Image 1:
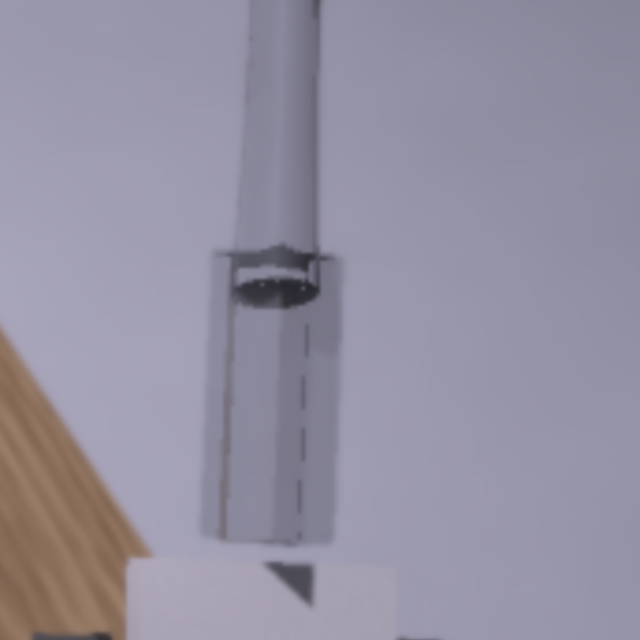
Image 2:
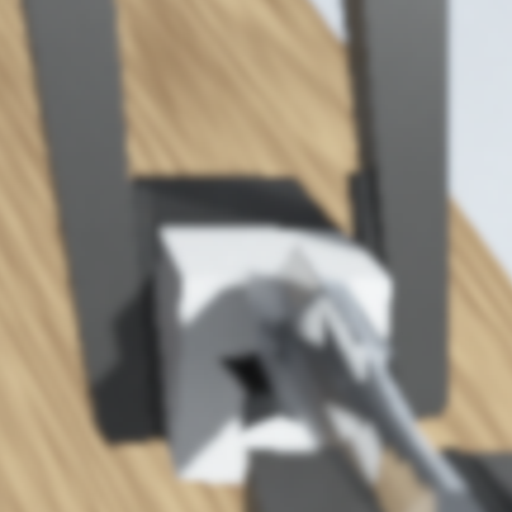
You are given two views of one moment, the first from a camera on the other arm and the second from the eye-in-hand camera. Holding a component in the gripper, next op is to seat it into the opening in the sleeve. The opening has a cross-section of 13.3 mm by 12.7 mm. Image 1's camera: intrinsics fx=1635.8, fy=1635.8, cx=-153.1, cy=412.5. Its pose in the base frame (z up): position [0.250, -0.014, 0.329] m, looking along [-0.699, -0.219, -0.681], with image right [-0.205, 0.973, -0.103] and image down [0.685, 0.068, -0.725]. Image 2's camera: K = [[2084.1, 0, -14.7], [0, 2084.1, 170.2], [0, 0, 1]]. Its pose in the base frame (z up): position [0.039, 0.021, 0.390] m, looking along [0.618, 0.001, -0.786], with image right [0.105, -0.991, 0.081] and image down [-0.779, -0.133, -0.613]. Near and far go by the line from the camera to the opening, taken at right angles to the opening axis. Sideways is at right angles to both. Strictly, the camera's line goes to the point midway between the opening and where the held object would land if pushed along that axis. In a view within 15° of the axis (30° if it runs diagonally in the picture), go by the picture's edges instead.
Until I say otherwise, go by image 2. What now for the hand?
Tilt the component's back end 2 degrees right, pivoting on its tip. Shift the component 5.2 mm left and 7.4 mm farther from the camera. Then slide it straight in.
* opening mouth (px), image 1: (251, 562)
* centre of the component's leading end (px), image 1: (263, 542)
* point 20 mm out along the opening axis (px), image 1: (255, 334)
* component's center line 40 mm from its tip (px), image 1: (282, 67)
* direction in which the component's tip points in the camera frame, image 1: [-0.07, 0.99, -0.11]
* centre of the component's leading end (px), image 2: (291, 295)
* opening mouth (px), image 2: (281, 380)
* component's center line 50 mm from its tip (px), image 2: (387, 483)
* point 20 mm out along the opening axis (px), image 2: (318, 445)
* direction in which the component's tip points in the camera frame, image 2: [0.00, -0.22, 0.98]
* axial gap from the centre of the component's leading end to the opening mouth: 1.6 mm
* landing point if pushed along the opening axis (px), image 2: (289, 291)
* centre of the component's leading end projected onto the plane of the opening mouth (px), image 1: (263, 562)
